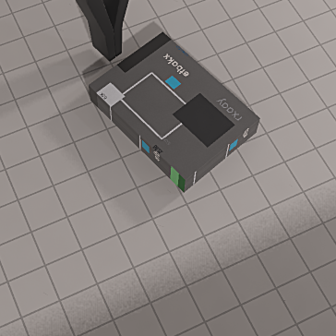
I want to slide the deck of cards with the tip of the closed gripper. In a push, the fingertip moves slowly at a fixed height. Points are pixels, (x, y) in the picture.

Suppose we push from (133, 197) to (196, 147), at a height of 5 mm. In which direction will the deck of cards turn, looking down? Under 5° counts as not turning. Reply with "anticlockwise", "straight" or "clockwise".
anticlockwise
